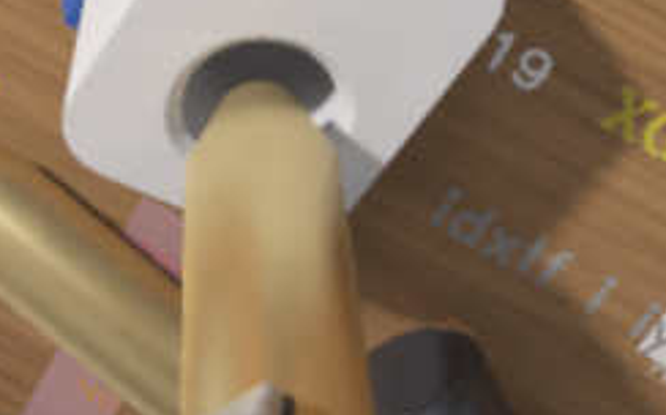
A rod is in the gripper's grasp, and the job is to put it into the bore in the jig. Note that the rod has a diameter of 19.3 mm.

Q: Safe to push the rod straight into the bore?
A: Yes. It's lined up and straight, so push it straight in.
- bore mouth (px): (260, 114)
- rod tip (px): (259, 116)
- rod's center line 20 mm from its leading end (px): (265, 222)
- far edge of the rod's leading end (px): (259, 150)
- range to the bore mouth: 17.6 cm
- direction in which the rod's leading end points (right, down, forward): [-0.12, -0.49, 0.86]
